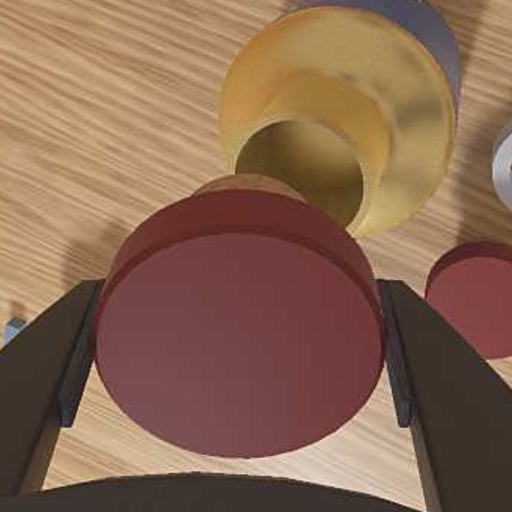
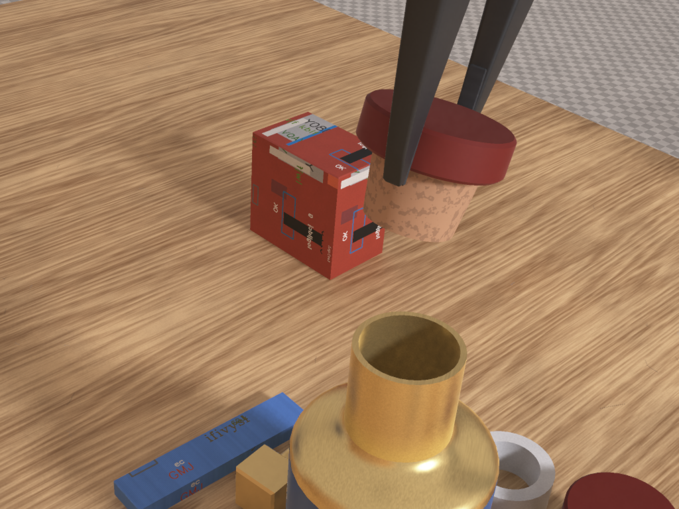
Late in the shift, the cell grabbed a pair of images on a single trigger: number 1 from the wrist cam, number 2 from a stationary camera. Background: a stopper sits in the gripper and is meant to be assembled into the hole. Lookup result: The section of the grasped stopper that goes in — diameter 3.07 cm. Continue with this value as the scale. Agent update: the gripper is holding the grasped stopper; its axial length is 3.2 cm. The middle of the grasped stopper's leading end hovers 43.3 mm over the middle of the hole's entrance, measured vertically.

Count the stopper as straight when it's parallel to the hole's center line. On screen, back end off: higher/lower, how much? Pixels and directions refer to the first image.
Lower, 5°
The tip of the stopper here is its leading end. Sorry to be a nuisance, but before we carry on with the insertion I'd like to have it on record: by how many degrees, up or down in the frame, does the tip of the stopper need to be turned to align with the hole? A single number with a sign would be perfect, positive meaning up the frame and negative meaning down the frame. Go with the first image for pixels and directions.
-5°
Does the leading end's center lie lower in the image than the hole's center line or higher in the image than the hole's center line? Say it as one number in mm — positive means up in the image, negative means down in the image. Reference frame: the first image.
5.9
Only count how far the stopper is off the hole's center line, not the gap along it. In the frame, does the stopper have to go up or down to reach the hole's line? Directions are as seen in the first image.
It has to go down in the frame.
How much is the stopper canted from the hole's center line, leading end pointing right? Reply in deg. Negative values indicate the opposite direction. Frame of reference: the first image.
-15
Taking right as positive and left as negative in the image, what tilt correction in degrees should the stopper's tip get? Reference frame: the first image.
15°
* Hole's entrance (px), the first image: (297, 183)
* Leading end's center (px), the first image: (246, 239)
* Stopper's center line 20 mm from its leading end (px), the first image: (242, 305)
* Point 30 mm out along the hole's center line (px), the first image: (264, 237)
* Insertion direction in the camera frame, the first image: [0.25, -0.34, 0.91]
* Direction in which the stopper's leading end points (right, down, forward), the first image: [0.00, -0.43, 0.90]
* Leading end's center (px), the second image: (408, 221)
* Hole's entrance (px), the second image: (409, 346)
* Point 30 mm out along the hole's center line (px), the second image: (421, 266)
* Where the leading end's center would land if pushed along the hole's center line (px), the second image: (392, 339)
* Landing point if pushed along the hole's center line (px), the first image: (299, 160)
